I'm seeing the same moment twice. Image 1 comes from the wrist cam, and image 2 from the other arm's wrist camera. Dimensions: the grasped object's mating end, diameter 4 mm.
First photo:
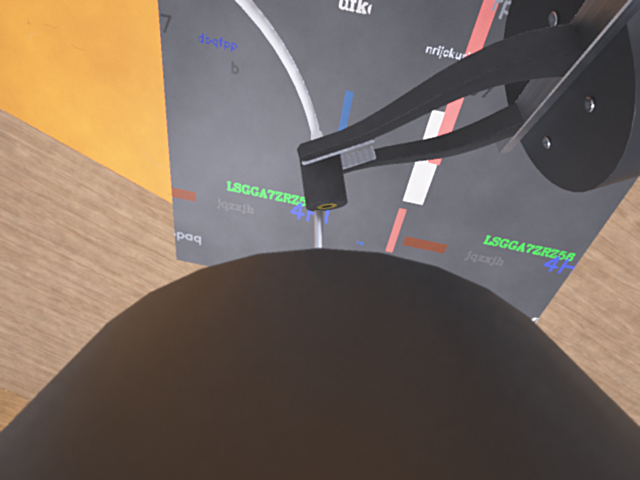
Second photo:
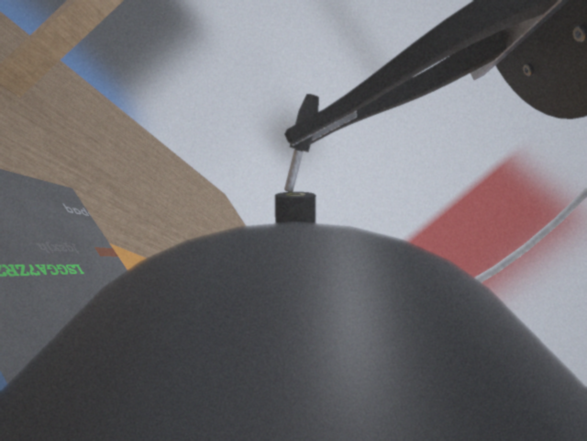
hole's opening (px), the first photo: (326, 206)
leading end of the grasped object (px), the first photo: (318, 210)
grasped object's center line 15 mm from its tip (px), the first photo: (319, 244)
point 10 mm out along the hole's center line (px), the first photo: (330, 230)
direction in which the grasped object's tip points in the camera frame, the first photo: [-0.01, -0.93, 0.37]
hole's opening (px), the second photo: (295, 194)
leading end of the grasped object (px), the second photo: (288, 191)
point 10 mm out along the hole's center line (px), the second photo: (295, 169)
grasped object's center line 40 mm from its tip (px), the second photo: (312, 96)
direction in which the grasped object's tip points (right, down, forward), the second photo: [-0.25, 0.96, 0.14]
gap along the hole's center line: 0.5 mm
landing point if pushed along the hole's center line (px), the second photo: (288, 192)
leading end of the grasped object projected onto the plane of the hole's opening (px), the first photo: (318, 209)
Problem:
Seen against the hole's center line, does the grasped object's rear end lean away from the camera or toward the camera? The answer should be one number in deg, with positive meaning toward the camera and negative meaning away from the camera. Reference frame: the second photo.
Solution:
-5
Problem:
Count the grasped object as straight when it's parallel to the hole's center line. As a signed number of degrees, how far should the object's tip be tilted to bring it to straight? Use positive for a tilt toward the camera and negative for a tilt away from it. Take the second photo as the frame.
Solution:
-5°
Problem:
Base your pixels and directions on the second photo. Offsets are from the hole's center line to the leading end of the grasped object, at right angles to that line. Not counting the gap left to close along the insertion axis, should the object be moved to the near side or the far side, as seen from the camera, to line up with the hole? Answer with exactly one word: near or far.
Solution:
near
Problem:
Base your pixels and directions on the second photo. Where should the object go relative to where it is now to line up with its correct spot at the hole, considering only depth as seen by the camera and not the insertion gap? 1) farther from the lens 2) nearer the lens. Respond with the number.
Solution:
2
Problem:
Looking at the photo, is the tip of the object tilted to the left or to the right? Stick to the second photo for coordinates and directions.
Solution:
To the left.
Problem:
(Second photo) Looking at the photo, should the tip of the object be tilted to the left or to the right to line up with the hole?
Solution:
To the right.
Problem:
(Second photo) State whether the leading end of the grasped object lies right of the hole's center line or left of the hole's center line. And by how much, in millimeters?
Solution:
left, 3.0 mm
